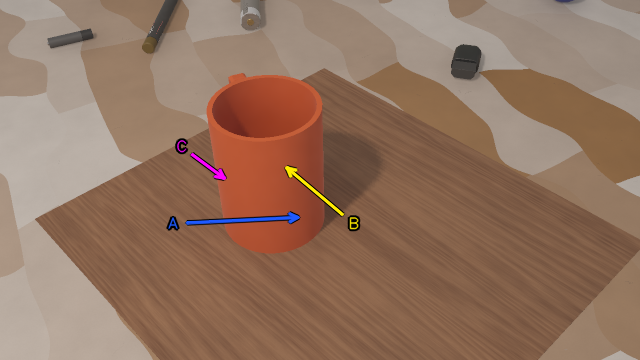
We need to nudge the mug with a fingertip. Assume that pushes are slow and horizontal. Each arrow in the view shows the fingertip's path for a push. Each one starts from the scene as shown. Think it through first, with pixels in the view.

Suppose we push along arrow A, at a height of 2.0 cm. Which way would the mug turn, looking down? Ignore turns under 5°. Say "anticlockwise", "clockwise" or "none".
Center of mass: [267, 166]
Path: [187, 222] to [297, 217]
Looking along the push, its line passes 2.9 cm right of the center of mass.
Pushing on the right turns it counterclockwise.
Answer: anticlockwise

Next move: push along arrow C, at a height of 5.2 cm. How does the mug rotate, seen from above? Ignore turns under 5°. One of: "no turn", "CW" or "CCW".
Center of mass: [267, 166]
Path: [192, 154] to [224, 178]
Looking along the push, its line passes 3.5 cm right of the center of mass.
Pushing on the right turns it counterclockwise.
Answer: CCW
